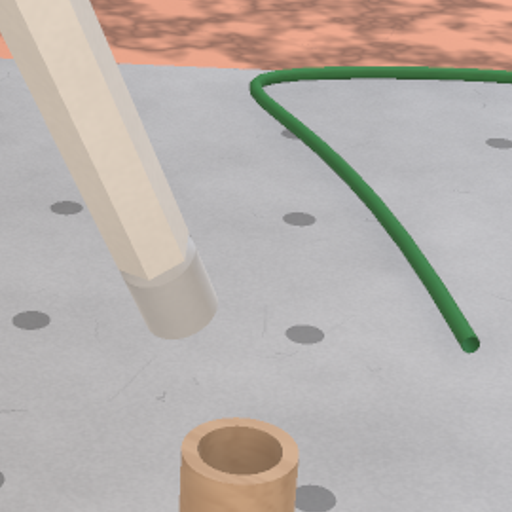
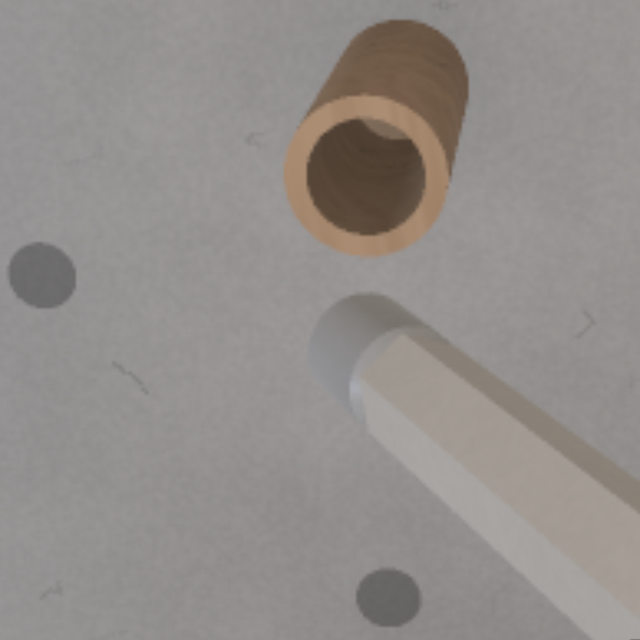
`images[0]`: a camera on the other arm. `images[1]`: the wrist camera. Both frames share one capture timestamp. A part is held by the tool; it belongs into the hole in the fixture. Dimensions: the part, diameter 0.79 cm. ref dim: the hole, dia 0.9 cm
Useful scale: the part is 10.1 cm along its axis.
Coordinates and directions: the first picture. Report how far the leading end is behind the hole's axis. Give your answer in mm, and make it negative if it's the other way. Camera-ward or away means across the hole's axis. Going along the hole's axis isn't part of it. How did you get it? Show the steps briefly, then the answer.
The first picture: leading end at [184, 316], hole at [240, 449]
The second picture: leading end at [357, 343], hole at [365, 177]
Let g be the gap along the axis, d the offset away from the first picture's camera, and s the offset to the right in the first picture
s ≈ -6.4 mm
In the first picture it looks 13.4 mm out along the axis: 0.83 g + 0.56 d + 0.02 s = 13.4
In the second picture it looks 10.9 mm out along the axis: 0.27 g + 0.89 d - 0.37 s = 10.9
Solving: g = 12.4 mm, d = 5.8 mm
Answer: 5.8
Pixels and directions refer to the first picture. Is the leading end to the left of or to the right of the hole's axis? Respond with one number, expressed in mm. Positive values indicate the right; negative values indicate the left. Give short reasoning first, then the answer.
Leading end at [184, 316], hole at [240, 449]
Gap along the axis ≈ 12.4 mm
Pushed straight in, it lands at [180, 416]
Its miss has a component of 60.7 px to the left
Scale that way ≈ 9.42 px/mm
Offset = 60.7 / 9.42 = 6.4 mm
Answer: -6.4
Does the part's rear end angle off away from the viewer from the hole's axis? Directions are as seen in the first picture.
no
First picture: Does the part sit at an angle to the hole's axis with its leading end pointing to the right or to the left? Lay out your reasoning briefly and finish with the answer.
Leading end at [184, 316]
30 mm back along its center line: [83, 98]
If it were straight, that would be at [193, 33]
The difference has a component of 102.1 px to the left
At about 11.03 px/mm, that's 102.1 / 11.03 = 9.3 mm
Its rear end leans asin(9.3 / 30) = 18° that way, so its leading end points to the right
Answer: right
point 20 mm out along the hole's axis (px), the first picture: [250, 279]
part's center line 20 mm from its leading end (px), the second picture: [474, 440]
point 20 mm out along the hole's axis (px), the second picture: [335, 254]
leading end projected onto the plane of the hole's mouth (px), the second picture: [373, 289]
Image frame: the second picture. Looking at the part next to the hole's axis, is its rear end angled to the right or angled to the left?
right
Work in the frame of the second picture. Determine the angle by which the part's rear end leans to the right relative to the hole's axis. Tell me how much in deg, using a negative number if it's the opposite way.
25
